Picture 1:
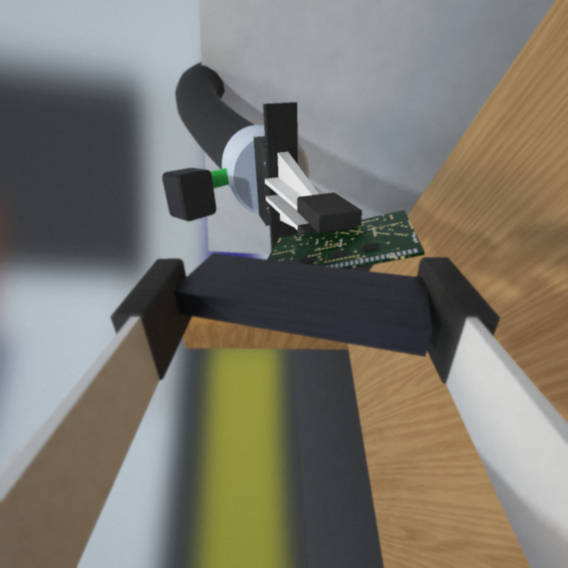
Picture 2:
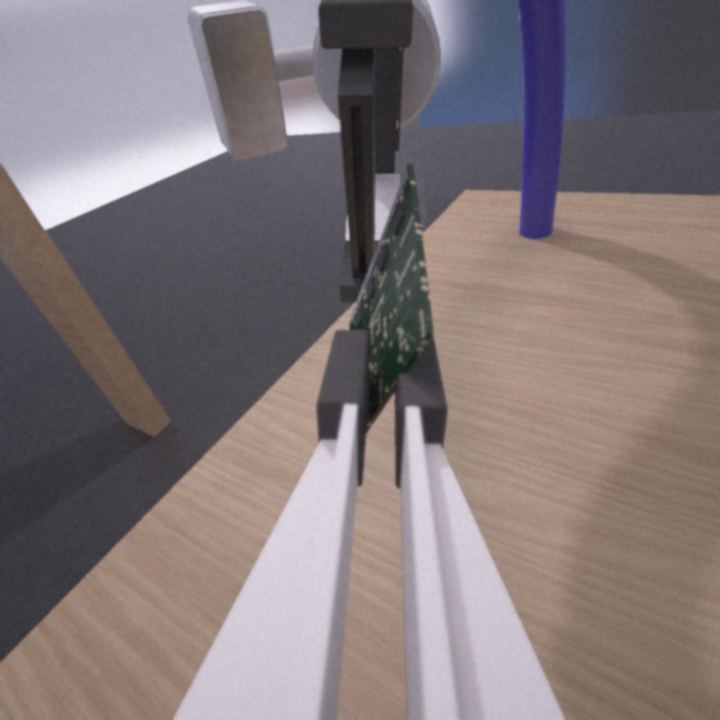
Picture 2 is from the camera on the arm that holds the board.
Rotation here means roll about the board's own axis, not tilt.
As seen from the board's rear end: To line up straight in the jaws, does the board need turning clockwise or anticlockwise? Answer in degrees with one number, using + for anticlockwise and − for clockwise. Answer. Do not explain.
15.8
